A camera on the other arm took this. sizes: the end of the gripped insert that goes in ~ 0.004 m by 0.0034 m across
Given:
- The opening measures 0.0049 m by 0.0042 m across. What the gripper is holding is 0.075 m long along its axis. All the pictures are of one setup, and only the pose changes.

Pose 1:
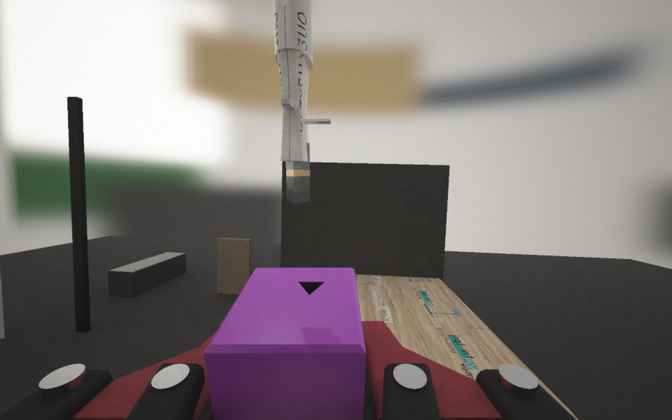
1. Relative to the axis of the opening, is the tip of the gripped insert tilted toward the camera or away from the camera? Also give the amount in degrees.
toward, 7°
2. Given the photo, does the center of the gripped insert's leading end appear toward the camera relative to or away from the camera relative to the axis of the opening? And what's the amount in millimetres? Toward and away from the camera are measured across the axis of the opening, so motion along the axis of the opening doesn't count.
away, 1.1 mm
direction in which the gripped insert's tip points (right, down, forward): [0.00, 0.99, 0.14]

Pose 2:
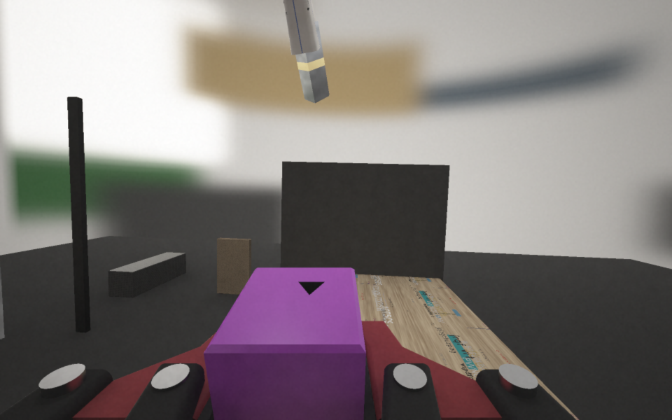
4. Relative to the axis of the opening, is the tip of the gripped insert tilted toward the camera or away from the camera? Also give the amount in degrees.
away, 20°
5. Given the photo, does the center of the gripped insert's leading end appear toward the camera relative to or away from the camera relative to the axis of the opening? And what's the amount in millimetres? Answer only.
away, 2.0 mm
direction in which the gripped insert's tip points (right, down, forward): [0.15, 0.80, 0.58]

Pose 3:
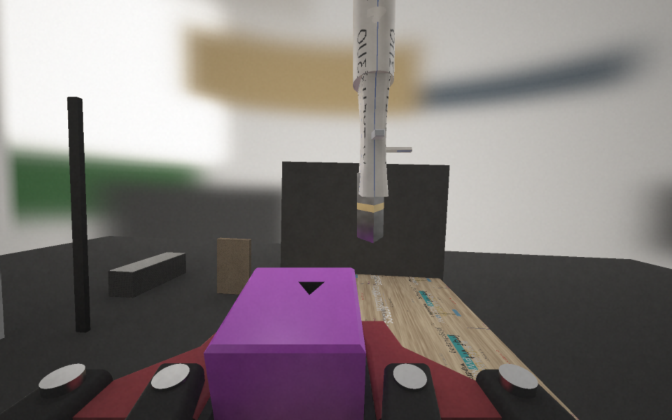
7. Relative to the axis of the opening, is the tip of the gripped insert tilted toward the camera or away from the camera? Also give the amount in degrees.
toward, 7°
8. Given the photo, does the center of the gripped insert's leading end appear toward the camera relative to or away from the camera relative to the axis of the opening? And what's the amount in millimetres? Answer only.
toward, 5.0 mm
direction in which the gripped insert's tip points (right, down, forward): [0.01, 0.99, 0.14]
